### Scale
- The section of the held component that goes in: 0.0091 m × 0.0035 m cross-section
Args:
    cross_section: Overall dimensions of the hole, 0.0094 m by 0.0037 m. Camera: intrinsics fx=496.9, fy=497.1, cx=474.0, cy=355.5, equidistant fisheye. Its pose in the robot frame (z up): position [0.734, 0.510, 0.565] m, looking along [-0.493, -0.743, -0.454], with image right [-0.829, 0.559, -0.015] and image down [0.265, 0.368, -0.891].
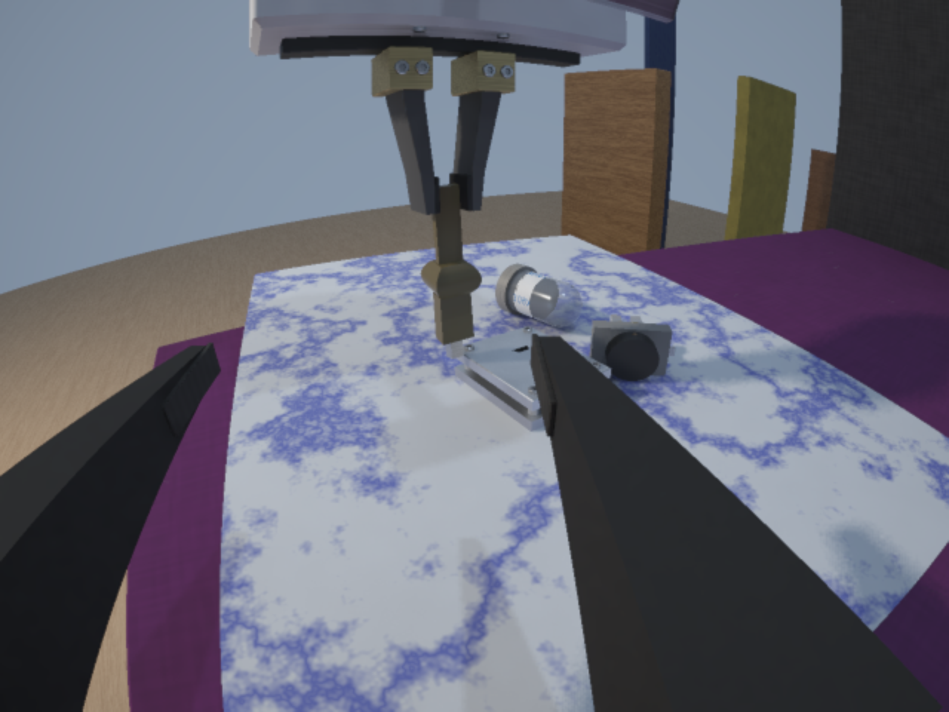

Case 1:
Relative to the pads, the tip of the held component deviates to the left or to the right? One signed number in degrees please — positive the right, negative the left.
5

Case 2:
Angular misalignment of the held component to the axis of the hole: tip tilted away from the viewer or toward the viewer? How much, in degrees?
Away, 4°

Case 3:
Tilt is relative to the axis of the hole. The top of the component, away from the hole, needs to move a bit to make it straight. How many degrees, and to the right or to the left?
2° to the right

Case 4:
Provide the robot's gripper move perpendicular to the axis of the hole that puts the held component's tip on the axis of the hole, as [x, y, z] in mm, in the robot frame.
[-31.1, 12.3, 0.0]

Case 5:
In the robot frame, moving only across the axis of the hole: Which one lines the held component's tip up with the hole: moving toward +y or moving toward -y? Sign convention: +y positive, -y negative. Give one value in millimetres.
12.3

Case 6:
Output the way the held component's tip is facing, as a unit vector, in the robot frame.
[-0.06, -0.04, -1.00]

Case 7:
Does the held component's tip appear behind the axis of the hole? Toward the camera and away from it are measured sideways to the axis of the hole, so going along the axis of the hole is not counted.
No

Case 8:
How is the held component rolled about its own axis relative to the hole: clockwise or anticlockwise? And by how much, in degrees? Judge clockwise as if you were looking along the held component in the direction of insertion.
Can't tell exactly from this view: somewhere between 33° clockwise and 5° anticlockwise. A closer look or another angle would help.

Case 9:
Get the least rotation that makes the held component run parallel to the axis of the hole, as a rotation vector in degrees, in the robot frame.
[3, -4, 0]

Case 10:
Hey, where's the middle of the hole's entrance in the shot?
[522, 349]

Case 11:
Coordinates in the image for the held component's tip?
[456, 356]

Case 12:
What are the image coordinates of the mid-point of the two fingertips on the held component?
[445, 209]

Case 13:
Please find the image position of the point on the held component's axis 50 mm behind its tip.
[449, 259]

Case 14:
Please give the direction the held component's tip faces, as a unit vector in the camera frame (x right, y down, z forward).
[0.04, 0.85, 0.52]

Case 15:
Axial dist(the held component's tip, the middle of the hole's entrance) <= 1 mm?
Yes

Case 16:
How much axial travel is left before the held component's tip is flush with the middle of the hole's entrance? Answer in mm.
0.4 mm

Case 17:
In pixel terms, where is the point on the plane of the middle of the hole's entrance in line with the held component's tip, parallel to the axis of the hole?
[456, 356]

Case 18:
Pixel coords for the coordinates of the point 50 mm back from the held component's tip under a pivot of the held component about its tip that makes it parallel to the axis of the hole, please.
[453, 256]

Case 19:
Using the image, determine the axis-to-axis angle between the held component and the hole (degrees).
5°
